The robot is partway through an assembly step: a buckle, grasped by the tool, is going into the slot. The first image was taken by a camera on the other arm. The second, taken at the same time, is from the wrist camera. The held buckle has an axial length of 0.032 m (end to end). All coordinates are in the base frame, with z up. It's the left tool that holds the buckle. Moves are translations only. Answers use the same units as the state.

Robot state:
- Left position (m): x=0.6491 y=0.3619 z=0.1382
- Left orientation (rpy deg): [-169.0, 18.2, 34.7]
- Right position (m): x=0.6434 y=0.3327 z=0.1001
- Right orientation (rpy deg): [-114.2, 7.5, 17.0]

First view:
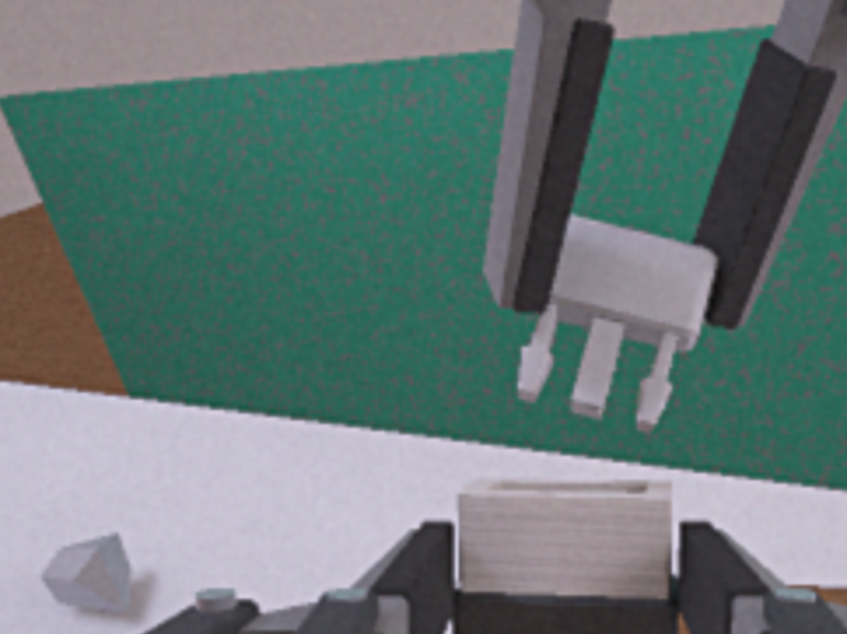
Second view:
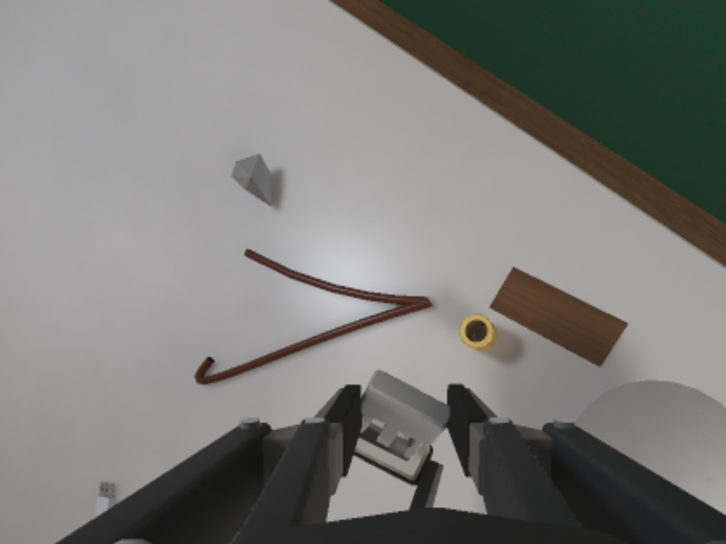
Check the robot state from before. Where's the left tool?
x=0.6491 y=0.3619 z=0.1382
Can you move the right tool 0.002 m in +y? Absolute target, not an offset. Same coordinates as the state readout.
x=0.6434 y=0.3347 z=0.1001
